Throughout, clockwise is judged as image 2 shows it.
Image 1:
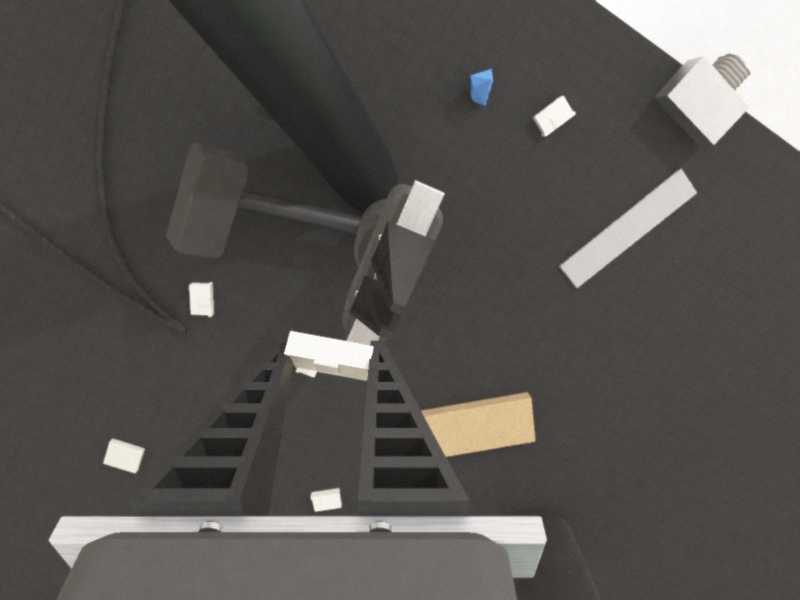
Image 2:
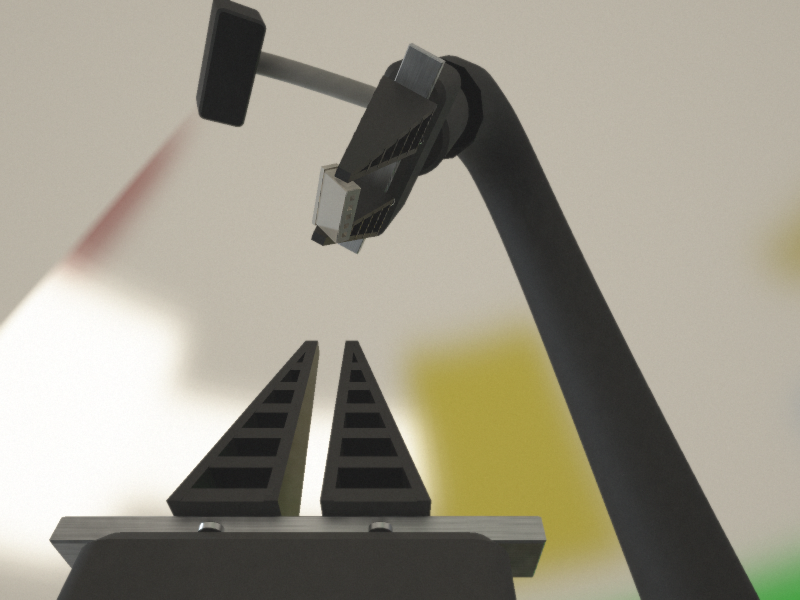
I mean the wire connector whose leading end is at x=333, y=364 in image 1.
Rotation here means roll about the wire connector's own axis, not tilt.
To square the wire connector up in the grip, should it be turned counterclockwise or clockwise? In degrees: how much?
clockwise, 10 degrees
